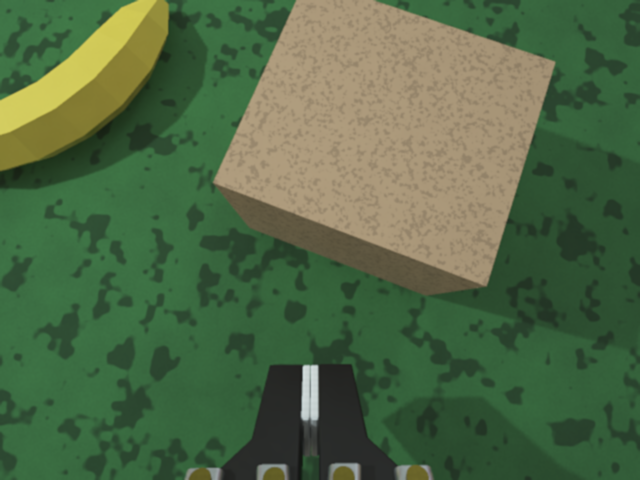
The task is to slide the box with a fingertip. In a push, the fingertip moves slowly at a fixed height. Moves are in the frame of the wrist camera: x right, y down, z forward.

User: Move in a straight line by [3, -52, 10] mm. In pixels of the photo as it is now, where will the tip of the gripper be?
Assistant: [322, 206]

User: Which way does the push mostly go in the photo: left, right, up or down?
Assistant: up

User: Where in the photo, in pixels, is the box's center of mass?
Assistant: [375, 159]

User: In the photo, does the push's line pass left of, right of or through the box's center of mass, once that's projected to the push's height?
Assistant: Left of it

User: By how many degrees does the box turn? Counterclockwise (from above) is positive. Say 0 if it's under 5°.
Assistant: -6

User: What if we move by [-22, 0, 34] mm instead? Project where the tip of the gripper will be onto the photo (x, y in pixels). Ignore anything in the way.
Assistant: [254, 350]
